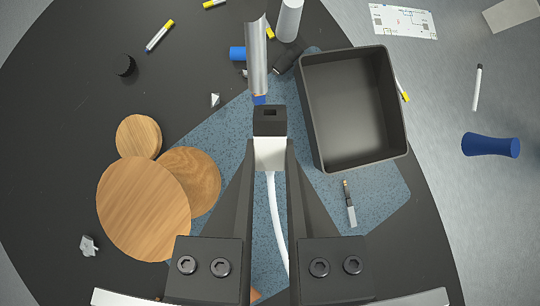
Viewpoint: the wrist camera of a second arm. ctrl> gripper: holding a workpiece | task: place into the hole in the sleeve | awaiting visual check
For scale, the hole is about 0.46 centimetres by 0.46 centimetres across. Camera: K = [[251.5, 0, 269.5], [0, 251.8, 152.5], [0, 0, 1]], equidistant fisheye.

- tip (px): (258, 102)
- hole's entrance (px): (269, 112)
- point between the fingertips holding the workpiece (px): (249, 18)
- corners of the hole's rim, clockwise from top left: (263, 109), (276, 109), (276, 115), (263, 115)
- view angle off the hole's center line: 61 degrees
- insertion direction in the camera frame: [0.00, 0.79, 0.62]
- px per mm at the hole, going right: 2.7
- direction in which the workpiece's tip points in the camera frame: [0.03, 0.79, 0.61]
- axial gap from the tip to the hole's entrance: 2.5 mm
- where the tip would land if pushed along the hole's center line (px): (258, 108)
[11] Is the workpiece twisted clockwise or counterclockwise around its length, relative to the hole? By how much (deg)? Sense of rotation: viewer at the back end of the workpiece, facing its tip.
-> Can't tell exactly from this view: probably between 13 degrees counterclockwise and 57 degrees counterclockwise. I'd look again from closer, or from another side.
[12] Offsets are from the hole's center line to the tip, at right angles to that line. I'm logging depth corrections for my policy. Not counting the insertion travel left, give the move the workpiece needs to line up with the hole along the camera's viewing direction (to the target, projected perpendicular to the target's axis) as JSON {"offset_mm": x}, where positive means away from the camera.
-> {"offset_mm": -3.2}
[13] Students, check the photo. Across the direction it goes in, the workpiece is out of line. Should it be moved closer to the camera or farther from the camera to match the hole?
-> Closer
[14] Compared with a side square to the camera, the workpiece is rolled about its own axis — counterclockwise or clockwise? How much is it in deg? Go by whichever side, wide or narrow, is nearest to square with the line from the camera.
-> Unclear from this view: somewhere between 13 degrees clockwise and 30 degrees counterclockwise. I'd look again from closer, or from another side.
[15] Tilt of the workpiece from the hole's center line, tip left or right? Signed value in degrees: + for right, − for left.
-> +2
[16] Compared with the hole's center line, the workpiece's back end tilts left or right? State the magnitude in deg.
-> left, 2 degrees
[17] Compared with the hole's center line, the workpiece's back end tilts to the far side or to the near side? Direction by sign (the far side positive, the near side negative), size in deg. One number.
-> 0
